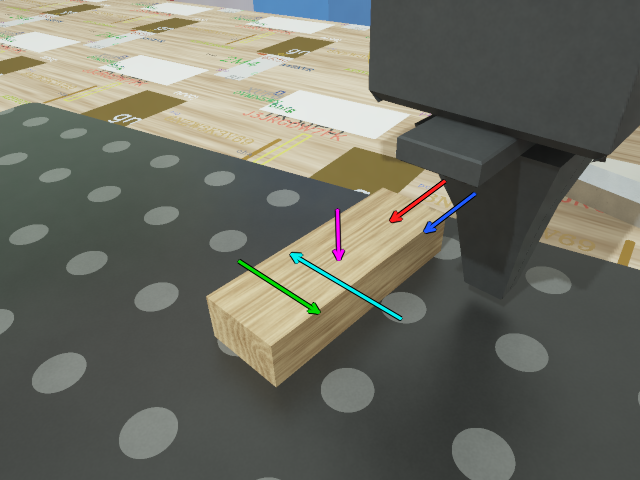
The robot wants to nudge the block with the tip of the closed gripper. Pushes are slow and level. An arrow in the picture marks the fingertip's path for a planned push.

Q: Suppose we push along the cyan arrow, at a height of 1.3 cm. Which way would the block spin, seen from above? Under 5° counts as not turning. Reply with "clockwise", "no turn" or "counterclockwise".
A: clockwise
